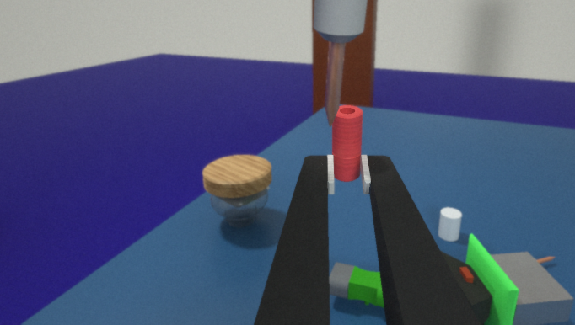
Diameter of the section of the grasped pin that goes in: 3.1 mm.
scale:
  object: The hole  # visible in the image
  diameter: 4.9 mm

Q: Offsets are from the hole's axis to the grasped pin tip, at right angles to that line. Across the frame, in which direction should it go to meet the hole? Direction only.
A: right
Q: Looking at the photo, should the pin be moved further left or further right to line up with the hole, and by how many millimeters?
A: Further right, 4.3 mm
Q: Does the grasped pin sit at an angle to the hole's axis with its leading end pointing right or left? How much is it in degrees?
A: 4.2° left
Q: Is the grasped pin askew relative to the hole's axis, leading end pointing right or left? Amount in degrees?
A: 4.2° left
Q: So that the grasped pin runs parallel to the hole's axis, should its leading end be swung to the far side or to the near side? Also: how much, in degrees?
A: 3.8° to the near side
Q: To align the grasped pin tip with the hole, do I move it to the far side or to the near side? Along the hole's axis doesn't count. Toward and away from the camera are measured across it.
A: Far side
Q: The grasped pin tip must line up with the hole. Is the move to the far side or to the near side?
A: Far side
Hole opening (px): [347, 110]
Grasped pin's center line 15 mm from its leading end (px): [335, 59]
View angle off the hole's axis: 66.3°
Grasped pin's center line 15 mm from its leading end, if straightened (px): [330, 57]
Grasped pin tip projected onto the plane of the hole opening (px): [330, 177]
